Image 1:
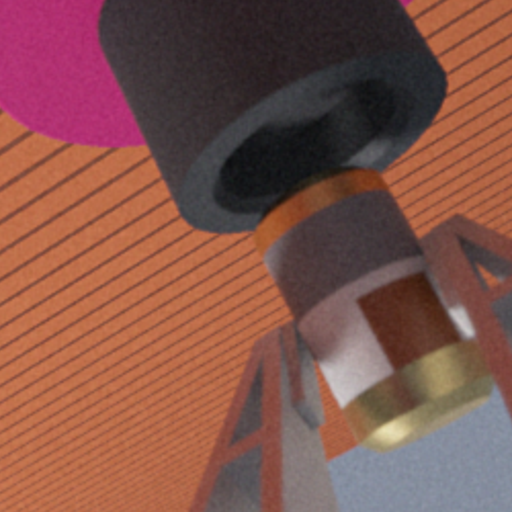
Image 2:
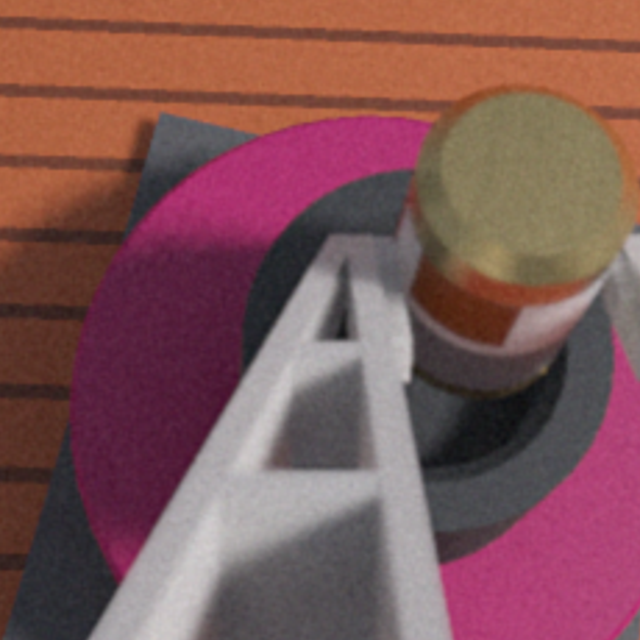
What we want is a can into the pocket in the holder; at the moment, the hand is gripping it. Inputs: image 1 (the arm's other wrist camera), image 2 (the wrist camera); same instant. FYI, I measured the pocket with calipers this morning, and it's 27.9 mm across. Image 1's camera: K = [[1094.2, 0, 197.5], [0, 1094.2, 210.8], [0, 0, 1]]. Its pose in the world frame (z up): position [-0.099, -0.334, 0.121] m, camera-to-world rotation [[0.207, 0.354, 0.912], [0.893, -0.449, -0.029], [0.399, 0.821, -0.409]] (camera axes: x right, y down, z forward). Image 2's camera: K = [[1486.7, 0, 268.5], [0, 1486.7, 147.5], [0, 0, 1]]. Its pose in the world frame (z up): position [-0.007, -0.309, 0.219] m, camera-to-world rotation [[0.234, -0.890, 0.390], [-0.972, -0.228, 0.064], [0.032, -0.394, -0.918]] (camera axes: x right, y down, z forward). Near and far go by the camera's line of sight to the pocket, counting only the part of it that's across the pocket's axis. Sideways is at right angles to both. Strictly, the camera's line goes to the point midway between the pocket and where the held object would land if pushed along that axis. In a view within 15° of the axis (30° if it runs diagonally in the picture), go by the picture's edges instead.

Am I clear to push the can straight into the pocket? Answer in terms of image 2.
Not yet. Tilt the can's rear end 3.8° toward the viewer, pivoting on its leading end. Move the can 3.0 mm toward the viewer. Then push it straight in.
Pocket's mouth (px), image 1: (314, 150)
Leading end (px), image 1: (310, 197)
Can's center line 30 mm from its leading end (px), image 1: (415, 387)
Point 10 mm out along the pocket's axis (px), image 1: (346, 208)
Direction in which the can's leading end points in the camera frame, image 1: [-0.42, -0.84, 0.34]
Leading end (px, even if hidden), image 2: (469, 315)
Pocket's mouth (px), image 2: (428, 340)
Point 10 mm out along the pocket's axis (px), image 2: (441, 315)
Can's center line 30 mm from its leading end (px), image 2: (520, 198)
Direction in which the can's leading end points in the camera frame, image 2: [-0.04, 0.46, 0.89]
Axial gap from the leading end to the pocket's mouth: 5.2 mm
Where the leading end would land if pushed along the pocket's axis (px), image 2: (461, 329)
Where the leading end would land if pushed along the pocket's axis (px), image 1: (294, 167)

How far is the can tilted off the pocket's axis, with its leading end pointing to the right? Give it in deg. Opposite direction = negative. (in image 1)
-0.3

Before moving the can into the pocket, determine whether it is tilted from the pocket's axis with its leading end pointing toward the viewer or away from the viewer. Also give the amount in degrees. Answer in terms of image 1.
Toward, 4.2°

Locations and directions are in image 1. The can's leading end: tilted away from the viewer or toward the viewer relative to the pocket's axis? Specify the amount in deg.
Toward, 4.2°
